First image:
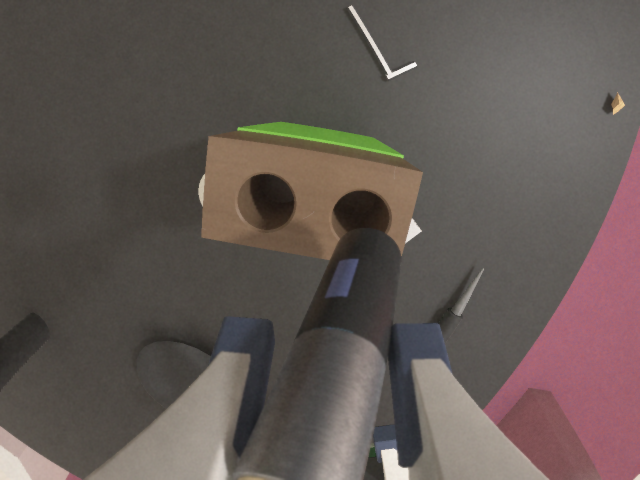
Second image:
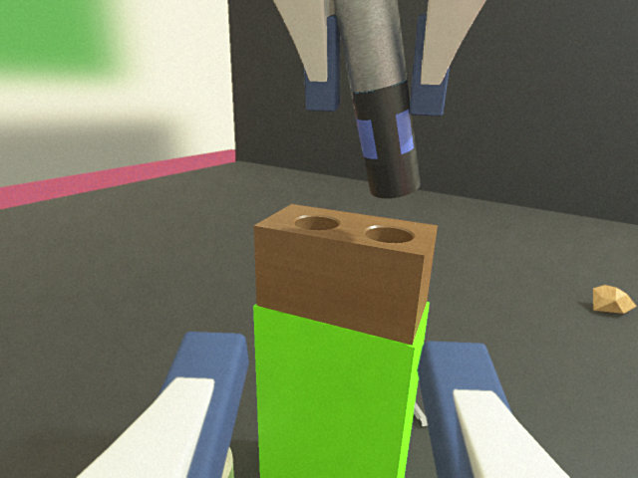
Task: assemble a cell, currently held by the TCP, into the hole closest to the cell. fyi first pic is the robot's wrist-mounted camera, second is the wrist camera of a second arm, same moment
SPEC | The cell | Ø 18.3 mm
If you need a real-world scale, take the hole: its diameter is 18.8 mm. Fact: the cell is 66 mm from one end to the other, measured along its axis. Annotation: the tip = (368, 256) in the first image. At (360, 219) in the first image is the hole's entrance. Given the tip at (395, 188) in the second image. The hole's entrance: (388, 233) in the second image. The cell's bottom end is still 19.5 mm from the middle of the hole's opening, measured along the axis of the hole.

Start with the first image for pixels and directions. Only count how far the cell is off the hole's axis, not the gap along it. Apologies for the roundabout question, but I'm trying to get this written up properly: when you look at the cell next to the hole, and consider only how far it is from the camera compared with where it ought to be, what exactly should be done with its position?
Move it closer to the camera
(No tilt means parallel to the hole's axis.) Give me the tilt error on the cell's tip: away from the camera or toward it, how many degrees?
Toward the camera, 7°
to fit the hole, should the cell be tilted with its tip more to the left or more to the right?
left
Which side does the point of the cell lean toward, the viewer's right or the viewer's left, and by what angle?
The viewer's right, 15°
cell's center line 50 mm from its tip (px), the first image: (319, 419)
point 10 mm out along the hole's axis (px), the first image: (363, 229)
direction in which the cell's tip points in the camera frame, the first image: [0.26, -0.50, 0.83]
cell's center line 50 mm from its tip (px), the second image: (371, 40)
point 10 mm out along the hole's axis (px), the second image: (391, 209)
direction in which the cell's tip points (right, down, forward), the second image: [0.23, 0.86, 0.46]
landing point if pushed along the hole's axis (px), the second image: (390, 237)
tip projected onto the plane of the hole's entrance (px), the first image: (362, 232)
